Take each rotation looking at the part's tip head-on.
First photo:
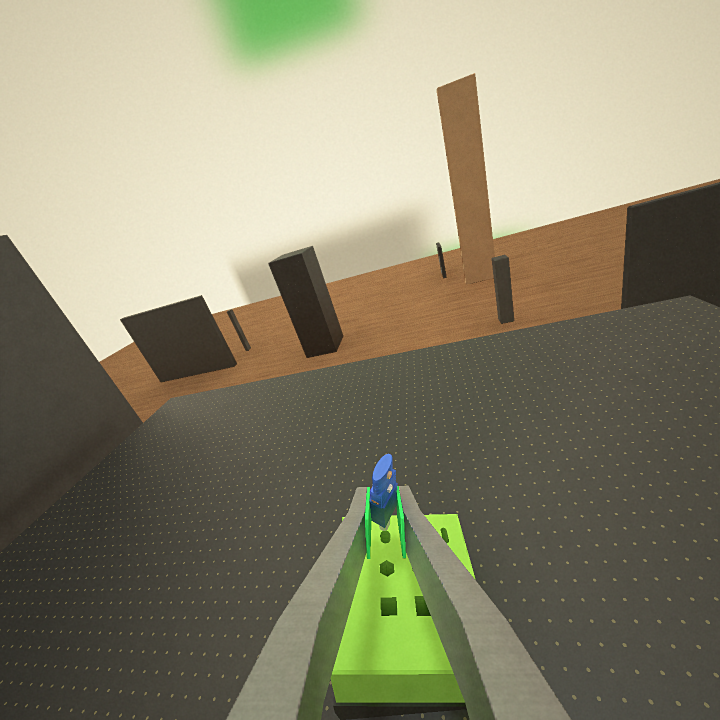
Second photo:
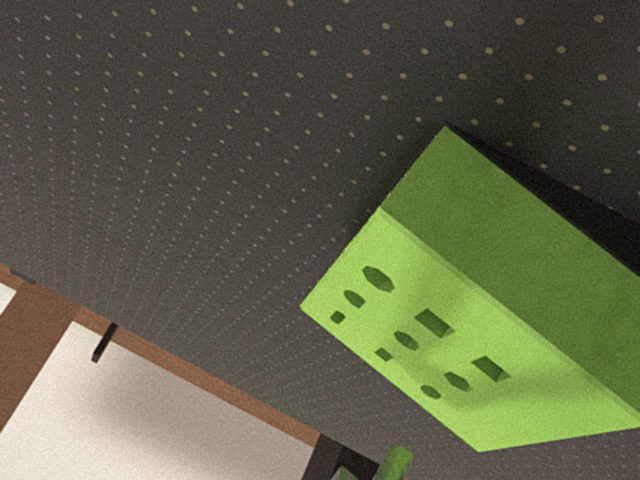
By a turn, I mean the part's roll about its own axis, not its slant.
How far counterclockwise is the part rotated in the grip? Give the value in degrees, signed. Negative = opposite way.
30.2
